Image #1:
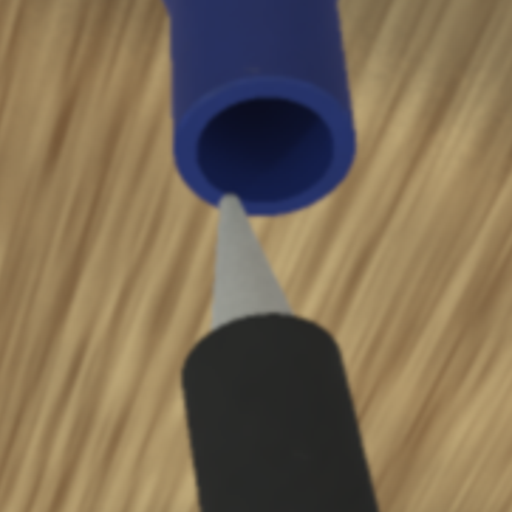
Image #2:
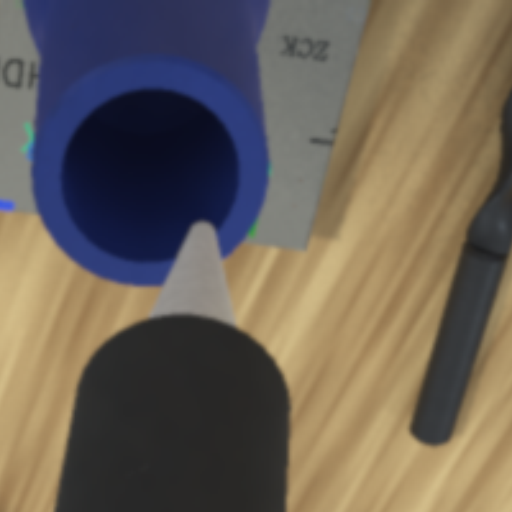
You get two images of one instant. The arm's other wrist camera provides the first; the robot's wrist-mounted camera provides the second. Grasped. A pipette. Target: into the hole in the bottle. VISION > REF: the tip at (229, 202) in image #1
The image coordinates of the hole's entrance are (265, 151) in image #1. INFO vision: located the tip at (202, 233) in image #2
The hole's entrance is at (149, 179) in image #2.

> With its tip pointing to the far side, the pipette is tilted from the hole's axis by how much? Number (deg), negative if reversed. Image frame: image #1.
0

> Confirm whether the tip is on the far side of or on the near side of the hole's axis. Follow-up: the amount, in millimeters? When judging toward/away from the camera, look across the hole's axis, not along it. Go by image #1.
0 mm

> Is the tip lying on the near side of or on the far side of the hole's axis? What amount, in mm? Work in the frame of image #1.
0 mm

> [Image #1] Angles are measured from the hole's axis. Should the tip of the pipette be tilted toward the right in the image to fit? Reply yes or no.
yes

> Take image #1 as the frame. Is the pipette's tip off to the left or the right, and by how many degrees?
The left, 5°
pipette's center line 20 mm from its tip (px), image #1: (256, 344)
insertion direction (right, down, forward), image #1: [-0.05, -0.65, 0.76]
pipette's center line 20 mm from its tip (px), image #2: (185, 383)
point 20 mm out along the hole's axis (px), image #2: (152, 315)
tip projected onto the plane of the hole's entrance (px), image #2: (199, 183)
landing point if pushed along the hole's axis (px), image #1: (226, 151)
